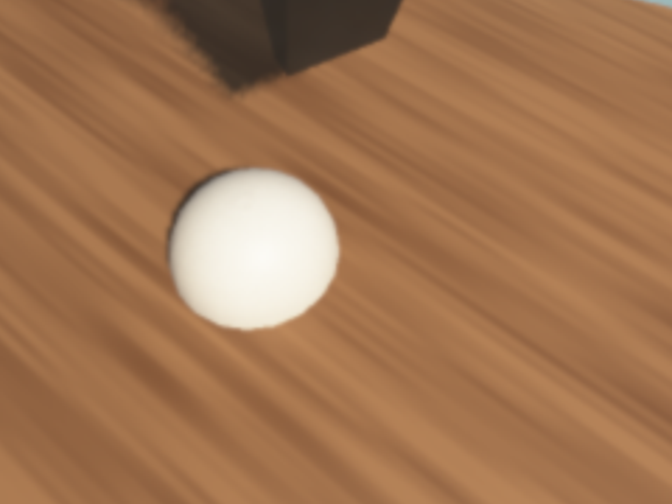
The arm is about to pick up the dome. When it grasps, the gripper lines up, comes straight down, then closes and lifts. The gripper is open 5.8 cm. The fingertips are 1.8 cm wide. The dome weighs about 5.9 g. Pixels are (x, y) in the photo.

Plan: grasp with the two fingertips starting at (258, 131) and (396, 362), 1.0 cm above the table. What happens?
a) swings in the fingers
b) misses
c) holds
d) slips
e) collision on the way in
d
